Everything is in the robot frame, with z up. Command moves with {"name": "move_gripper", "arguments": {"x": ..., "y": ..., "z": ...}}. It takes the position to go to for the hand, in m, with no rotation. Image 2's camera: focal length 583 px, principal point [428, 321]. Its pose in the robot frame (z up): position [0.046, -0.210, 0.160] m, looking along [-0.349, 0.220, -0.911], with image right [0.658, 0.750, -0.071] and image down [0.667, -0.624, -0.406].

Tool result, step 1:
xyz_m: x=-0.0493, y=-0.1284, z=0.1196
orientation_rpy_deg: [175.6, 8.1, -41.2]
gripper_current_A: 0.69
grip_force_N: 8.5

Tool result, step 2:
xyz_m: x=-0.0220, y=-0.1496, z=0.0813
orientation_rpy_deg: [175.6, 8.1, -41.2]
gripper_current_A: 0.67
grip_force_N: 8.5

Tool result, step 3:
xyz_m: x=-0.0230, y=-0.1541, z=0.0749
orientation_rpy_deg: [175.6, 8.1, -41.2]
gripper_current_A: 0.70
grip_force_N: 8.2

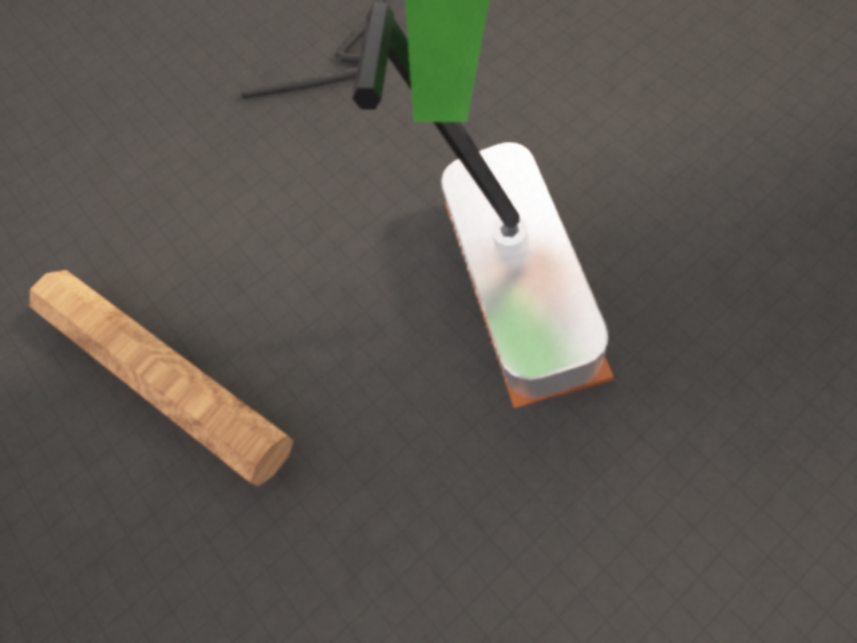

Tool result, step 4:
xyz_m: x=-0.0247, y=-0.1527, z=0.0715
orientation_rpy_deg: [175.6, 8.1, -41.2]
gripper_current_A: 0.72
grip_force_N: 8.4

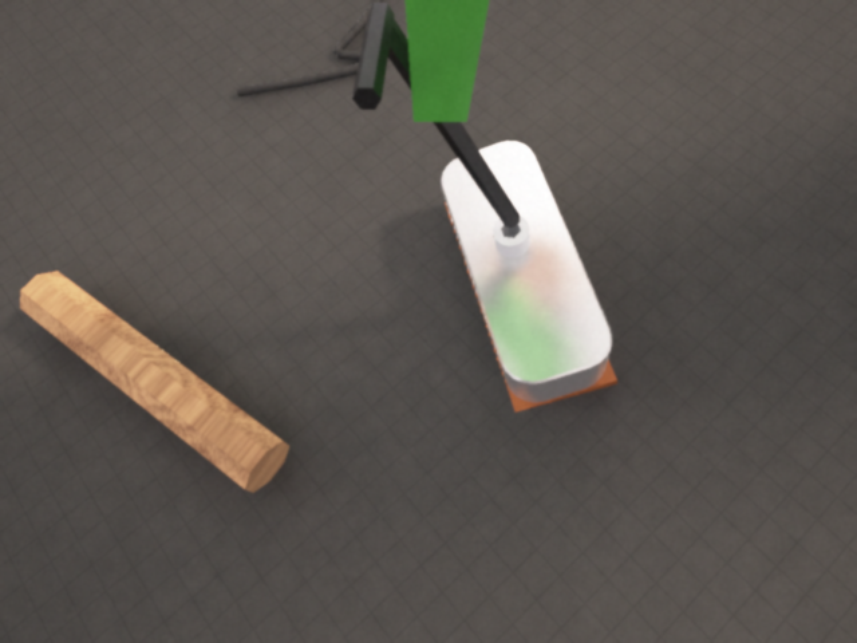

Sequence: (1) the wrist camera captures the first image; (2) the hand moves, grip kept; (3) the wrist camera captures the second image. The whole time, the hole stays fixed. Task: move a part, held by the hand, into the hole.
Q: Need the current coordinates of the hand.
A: x=-0.0247, y=-0.1527, z=0.0715
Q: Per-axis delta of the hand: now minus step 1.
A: x=0.0246, y=-0.0243, z=-0.0481
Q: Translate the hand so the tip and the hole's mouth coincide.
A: {"name": "move_gripper", "arguments": {"x": -0.0249, "y": -0.1530, "z": 0.0678}}
